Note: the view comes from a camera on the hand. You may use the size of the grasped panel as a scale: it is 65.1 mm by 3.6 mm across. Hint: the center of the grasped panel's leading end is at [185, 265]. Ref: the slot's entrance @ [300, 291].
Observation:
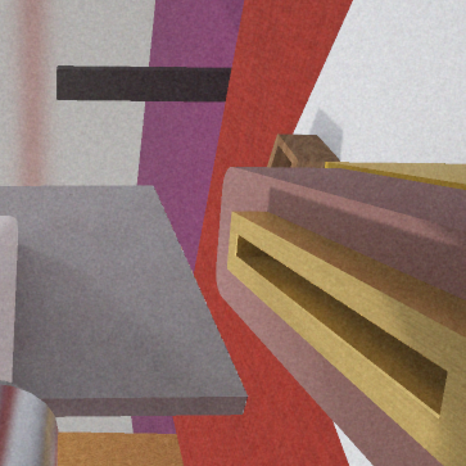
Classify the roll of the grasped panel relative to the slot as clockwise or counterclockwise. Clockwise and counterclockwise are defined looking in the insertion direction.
clockwise
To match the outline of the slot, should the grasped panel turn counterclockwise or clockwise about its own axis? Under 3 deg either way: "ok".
counterclockwise
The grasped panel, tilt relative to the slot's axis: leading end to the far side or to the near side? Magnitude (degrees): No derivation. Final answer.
1 deg to the far side
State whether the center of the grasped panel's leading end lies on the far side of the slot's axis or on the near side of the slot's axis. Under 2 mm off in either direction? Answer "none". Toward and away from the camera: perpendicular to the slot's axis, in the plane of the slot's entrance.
far side
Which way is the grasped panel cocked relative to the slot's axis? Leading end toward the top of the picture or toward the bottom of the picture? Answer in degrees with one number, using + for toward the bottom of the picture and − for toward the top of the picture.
-1
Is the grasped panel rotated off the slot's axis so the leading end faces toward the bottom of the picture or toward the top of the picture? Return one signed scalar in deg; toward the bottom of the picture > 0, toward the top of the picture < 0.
-1
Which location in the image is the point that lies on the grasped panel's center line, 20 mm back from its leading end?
[82, 266]
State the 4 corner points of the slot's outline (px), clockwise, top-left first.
[237, 234], [445, 372], [437, 415], [235, 255]
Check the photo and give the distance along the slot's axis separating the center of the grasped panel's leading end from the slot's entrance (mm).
20.4
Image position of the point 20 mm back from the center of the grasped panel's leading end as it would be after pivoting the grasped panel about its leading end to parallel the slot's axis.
[82, 264]
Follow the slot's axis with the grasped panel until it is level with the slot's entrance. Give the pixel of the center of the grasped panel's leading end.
[290, 267]
